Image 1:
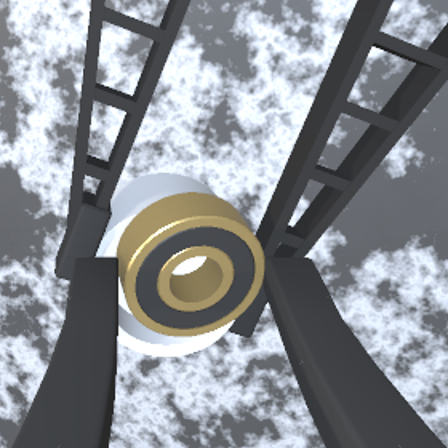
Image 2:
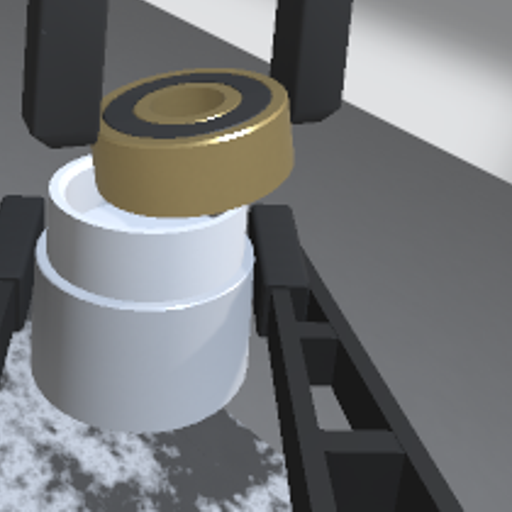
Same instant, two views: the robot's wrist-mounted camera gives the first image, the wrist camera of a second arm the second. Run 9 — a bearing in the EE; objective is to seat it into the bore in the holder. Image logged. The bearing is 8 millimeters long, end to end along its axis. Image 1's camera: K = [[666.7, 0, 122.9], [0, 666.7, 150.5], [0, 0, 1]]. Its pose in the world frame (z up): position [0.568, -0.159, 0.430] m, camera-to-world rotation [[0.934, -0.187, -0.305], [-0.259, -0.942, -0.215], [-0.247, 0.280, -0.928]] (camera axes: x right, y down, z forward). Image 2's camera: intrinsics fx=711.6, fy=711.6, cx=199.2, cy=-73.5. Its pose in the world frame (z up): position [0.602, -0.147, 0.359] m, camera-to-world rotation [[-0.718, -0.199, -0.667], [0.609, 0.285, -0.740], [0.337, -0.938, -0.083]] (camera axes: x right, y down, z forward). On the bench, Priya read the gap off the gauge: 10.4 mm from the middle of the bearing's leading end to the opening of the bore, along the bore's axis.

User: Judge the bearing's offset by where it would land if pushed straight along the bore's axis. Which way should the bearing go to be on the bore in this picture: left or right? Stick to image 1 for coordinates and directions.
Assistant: left
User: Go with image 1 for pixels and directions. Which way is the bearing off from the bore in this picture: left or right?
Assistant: right
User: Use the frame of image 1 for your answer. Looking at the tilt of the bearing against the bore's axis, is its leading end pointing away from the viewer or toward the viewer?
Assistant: Toward
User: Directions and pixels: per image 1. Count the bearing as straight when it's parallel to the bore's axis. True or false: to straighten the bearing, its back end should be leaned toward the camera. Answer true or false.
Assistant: true
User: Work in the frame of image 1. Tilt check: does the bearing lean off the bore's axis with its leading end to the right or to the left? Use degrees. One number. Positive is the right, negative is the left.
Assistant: -10.3
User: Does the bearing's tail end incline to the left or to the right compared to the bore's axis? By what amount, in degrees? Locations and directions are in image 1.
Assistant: Right, 10.3 degrees
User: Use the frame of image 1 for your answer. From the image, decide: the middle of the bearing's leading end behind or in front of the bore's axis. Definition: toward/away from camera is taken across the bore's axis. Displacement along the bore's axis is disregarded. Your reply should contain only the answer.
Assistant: In front
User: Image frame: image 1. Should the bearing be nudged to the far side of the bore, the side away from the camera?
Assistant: Yes
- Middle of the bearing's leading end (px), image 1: [183, 252]
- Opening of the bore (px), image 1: [168, 300]
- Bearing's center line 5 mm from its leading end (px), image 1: [191, 269]
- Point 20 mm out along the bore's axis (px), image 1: [175, 373]
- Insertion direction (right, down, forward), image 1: [0.00, -0.42, 0.91]
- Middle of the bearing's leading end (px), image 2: [194, 164]
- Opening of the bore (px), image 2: [149, 184]
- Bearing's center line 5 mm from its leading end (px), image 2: [190, 125]
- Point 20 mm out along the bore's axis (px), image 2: [156, 49]
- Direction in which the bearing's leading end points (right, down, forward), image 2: [0.11, 0.99, 0.13]
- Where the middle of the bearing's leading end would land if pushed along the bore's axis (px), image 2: [189, 248]
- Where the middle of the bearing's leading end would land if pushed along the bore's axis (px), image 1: [178, 221]
